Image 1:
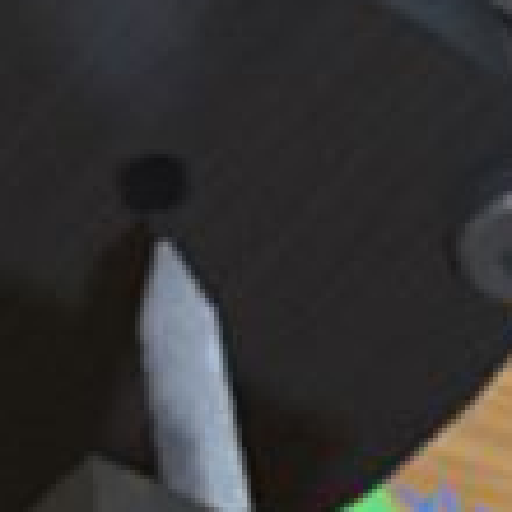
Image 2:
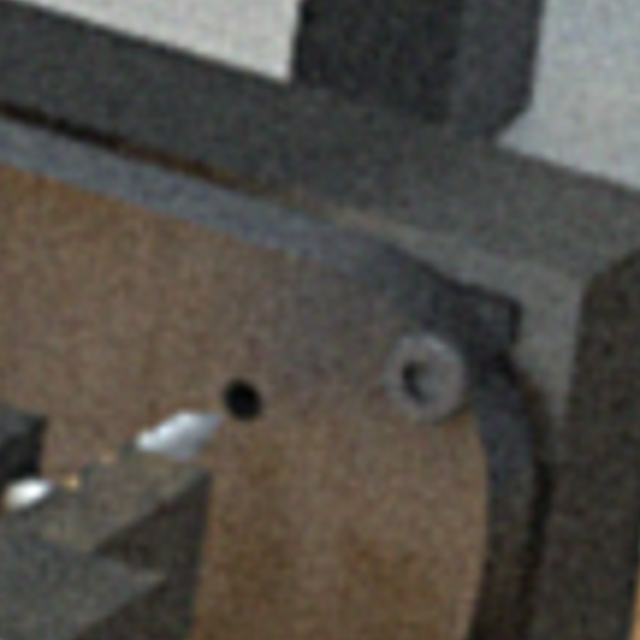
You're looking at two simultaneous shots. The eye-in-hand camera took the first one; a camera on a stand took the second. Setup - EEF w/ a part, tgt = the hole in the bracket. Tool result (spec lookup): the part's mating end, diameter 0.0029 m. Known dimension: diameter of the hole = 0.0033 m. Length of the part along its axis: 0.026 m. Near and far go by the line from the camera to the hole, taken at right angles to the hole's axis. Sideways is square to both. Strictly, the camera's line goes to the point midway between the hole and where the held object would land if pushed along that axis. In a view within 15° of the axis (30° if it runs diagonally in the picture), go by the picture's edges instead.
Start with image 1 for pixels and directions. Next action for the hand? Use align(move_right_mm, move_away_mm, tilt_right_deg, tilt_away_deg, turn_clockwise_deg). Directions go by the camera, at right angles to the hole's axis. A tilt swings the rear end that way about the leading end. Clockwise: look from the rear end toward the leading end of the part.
align(0.0, 0.0, 0, 0, 0)
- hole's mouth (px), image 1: [153, 184]
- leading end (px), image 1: [163, 245]
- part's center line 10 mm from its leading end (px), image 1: [194, 429]
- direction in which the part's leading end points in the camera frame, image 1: [-0.04, -0.68, 0.73]
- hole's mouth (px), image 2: [242, 401]
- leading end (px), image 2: [218, 416]
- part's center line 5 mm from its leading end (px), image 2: [184, 437]
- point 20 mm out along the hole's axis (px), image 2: [106, 486]
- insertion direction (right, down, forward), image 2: [0.46, -0.32, 0.83]
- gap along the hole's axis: 3.6 mm
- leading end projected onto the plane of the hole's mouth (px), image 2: [242, 401]
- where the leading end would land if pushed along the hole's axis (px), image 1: [153, 184]
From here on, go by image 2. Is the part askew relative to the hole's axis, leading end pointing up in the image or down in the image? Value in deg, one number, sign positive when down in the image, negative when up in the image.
0
